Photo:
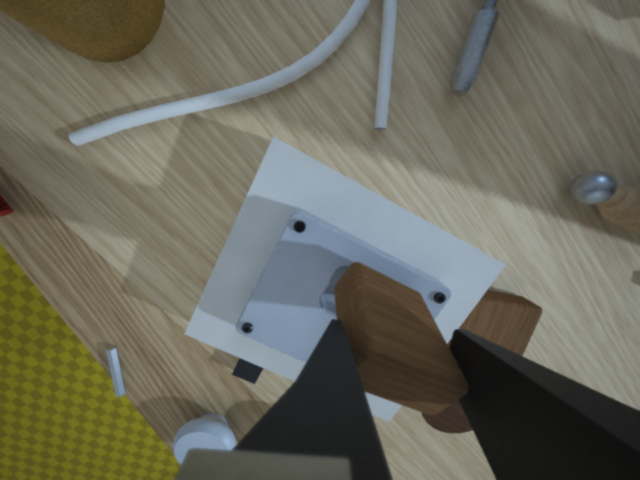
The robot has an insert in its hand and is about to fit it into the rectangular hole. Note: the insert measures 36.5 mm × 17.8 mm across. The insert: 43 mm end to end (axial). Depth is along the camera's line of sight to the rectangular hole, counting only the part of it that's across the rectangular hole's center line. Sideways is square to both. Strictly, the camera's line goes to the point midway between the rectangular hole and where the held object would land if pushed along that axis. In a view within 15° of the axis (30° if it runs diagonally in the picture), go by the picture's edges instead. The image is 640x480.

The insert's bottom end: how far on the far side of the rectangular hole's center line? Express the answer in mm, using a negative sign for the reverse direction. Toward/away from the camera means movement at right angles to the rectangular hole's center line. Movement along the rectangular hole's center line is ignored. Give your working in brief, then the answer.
Leading end at (377, 290), rectangular hole at (368, 304)
Gap along the axis ≈ 4.0 mm
Pushed straight in, it lands at (375, 287)
Its miss has a component of 13.4 px nearer to the camera
Scale that way ≈ 1.99 px/mm
Offset = 13.4 / 1.99 = 6.7 mm
So: -6.7
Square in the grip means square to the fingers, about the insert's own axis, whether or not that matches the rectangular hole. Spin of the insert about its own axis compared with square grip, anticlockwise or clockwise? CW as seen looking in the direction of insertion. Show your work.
Across its leading end, its midline runs from (366, 303) to (389, 278)
Square in the fingers, that would run from (374, 304) to (381, 276)
So it's rolled about 25° clockwise
So: clockwise
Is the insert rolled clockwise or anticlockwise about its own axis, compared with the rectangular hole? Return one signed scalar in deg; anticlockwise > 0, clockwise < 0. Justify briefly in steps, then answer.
Across its leading end, its midline runs from (366, 303) to (389, 278)
Matched to the rectangular hole, that would run from (367, 303) to (388, 277)
So it's rolled about 2° clockwise
So: -2
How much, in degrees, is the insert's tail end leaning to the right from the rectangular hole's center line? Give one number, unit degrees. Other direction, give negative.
-6
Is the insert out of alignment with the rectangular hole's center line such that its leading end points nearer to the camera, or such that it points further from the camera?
nearer
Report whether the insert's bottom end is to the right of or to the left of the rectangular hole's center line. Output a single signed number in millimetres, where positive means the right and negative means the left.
+6.3
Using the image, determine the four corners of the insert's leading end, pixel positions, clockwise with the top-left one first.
(354, 260), (420, 294), (397, 317), (334, 287)
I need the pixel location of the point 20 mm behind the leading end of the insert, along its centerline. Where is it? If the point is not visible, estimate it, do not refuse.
(388, 326)
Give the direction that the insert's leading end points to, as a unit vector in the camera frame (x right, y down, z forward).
[0.00, -0.48, 0.88]
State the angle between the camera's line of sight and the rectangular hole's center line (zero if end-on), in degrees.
30
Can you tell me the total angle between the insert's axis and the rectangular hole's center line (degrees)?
14
